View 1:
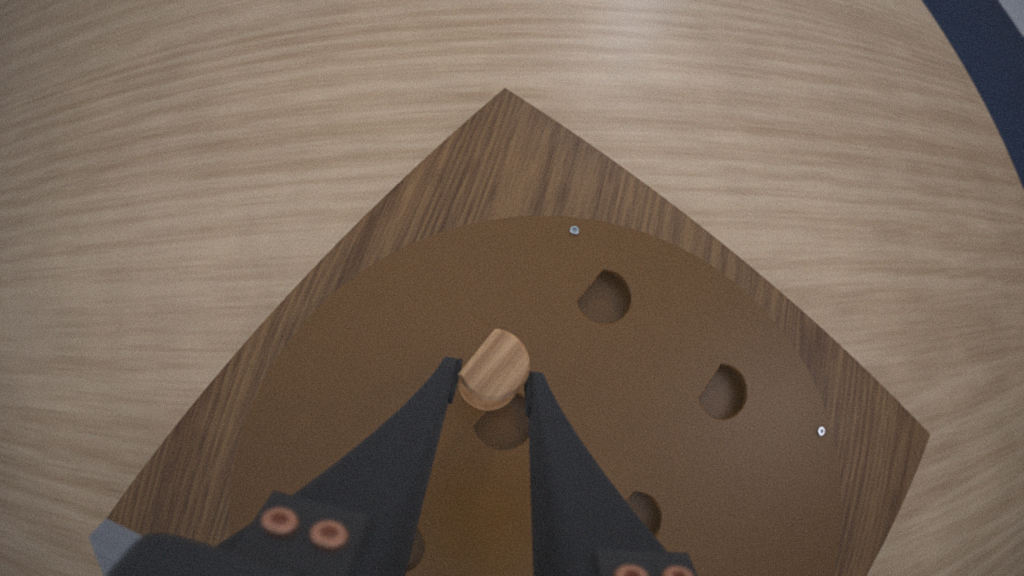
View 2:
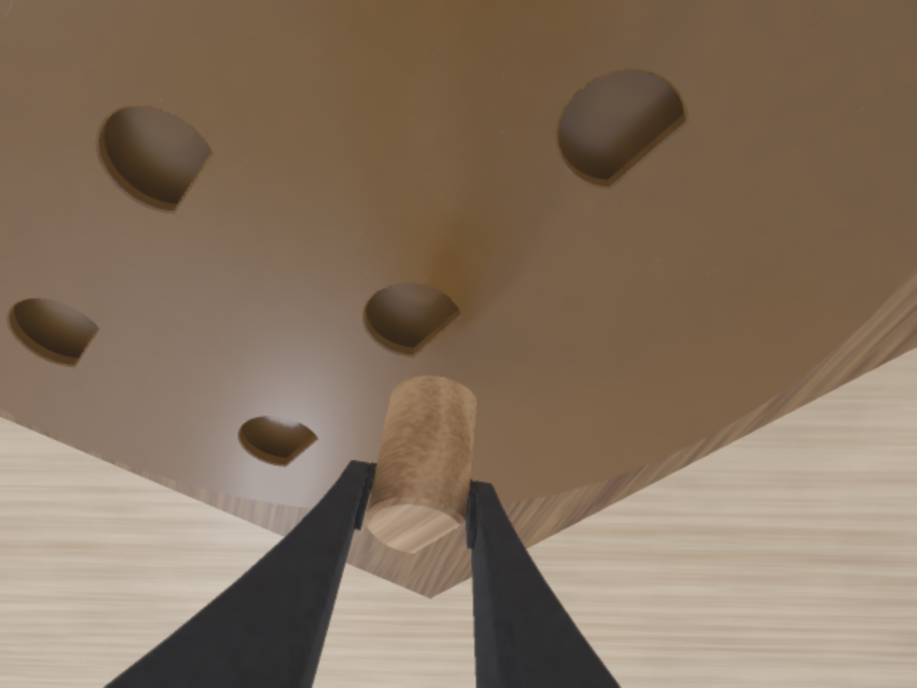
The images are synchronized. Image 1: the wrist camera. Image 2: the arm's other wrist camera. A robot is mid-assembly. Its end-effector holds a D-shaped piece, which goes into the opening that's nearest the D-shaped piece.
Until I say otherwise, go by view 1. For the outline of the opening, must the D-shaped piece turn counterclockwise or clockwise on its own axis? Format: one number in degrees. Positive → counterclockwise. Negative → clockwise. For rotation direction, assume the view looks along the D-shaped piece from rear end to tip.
-2

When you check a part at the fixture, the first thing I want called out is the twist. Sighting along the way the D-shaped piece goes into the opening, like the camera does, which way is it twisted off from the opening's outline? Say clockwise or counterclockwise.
counterclockwise

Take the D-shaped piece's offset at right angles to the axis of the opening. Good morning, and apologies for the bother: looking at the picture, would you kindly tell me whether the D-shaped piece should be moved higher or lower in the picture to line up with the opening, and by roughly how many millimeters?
Lower, by 14 mm

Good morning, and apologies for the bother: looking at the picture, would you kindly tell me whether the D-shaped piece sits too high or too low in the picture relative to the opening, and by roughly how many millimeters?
Too high, by 14 mm

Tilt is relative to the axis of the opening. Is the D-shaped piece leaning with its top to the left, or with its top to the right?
Top to the right

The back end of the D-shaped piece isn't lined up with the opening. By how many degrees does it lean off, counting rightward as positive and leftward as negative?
+2°

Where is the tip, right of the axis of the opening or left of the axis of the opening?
left

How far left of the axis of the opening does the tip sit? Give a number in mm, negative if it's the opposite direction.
+7
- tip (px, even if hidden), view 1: (487, 380)
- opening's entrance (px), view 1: (503, 419)
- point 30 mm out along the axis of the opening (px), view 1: (506, 413)
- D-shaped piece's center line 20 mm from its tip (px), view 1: (490, 372)
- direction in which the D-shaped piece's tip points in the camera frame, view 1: [-0.09, 0.32, 0.94]
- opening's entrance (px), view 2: (412, 322)
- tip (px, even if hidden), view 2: (434, 402)
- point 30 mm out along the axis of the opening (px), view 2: (401, 406)
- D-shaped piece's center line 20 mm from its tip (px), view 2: (425, 463)
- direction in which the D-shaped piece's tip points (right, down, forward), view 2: [0.10, -0.72, 0.69]
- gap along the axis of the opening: 16 mm
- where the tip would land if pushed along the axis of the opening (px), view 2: (438, 360)
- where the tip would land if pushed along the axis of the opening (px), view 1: (487, 386)

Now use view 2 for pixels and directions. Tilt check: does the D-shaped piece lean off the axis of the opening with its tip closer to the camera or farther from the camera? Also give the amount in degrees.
0°

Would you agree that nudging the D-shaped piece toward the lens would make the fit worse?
No

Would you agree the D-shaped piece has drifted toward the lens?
No
